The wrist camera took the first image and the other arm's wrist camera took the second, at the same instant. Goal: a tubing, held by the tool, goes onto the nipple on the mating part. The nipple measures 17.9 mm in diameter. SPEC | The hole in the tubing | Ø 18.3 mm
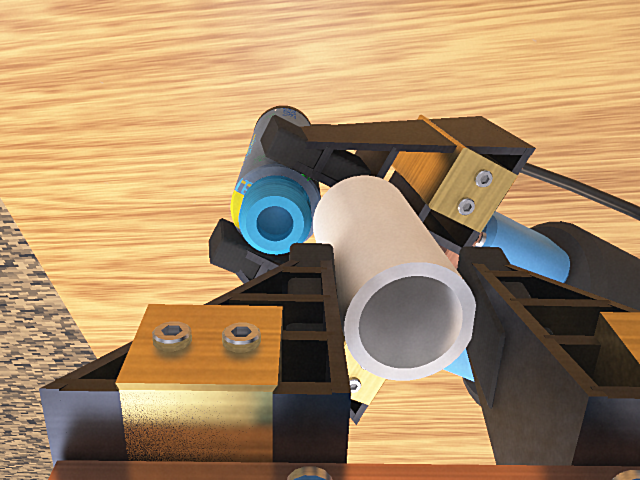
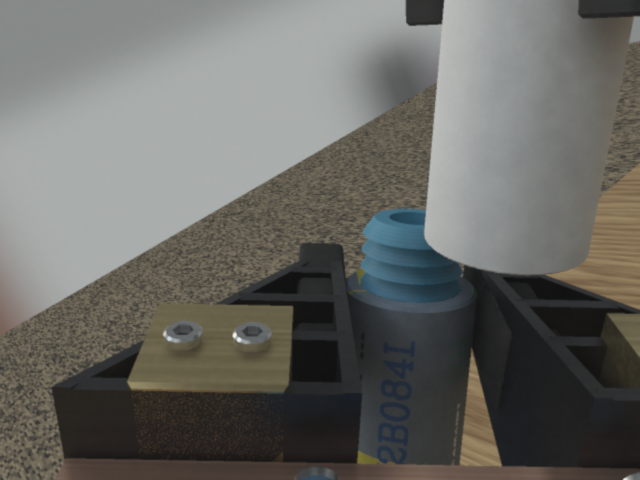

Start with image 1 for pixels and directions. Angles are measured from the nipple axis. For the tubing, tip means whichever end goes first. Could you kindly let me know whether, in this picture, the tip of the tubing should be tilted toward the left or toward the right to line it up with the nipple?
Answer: The tip should be tilted toward the right.
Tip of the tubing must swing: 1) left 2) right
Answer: 2
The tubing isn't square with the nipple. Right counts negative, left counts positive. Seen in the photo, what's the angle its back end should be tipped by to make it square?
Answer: 4.6°
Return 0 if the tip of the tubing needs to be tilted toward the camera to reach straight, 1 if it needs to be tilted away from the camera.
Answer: 1
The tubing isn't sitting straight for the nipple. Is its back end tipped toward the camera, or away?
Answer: Away
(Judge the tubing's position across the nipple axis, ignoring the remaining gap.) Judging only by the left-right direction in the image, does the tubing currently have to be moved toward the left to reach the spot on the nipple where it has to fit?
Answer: Yes
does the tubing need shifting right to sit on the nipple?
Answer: no
